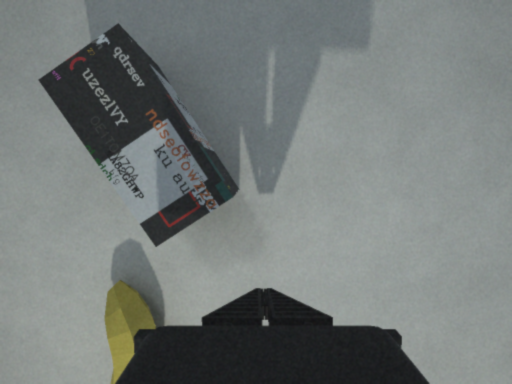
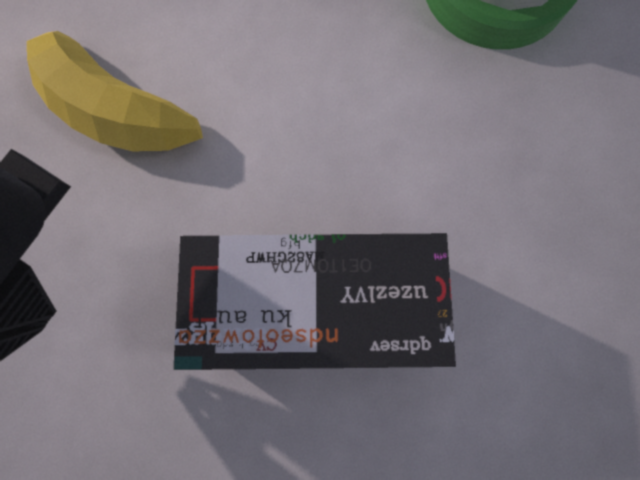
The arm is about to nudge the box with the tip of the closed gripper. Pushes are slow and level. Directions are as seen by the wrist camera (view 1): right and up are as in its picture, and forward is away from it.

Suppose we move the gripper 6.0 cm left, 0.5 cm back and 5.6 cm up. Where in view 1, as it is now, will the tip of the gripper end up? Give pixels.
[167, 208]

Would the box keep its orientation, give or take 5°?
No

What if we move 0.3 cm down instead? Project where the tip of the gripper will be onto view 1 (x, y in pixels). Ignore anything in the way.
[263, 299]

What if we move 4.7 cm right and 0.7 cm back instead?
[339, 299]

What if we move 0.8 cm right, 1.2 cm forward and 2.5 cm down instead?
[274, 322]
